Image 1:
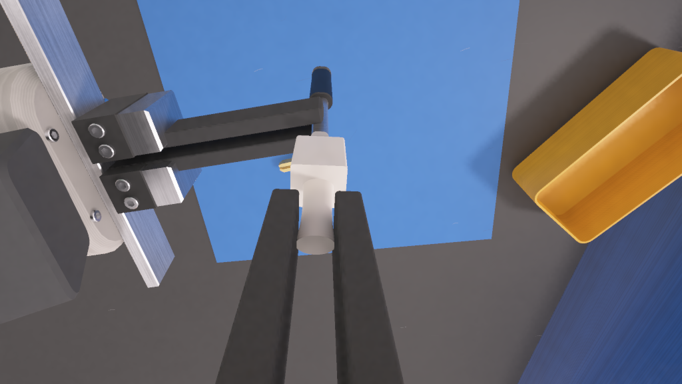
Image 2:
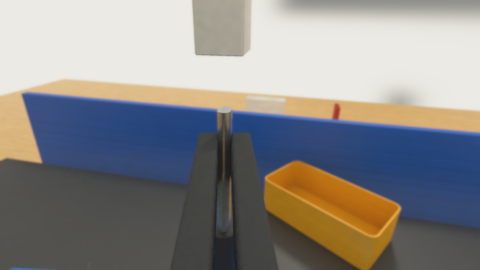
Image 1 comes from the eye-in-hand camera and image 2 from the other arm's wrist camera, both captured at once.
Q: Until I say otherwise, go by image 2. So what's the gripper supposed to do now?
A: It's lined up and straight, so push it straight on.

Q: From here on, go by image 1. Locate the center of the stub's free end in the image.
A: [319, 136]

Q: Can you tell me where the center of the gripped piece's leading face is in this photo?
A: [319, 155]

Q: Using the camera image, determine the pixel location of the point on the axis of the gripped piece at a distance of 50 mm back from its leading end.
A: [315, 244]

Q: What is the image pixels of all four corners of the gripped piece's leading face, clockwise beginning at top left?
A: [296, 134], [344, 137], [342, 174], [296, 172]

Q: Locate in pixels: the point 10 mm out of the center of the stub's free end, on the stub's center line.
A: [319, 147]

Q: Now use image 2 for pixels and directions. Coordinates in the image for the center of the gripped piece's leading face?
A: [224, 52]

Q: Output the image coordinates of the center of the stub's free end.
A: [224, 109]

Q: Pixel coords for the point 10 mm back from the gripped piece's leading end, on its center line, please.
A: [224, 13]

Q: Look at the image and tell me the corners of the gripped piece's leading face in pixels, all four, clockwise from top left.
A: [193, 55], [209, 48], [250, 49], [243, 56]

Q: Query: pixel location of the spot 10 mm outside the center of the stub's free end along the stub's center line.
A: [224, 76]

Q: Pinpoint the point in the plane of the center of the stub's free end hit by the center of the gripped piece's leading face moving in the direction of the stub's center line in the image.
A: [224, 109]

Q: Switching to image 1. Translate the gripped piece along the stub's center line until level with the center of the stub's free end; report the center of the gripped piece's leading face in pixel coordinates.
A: [320, 136]
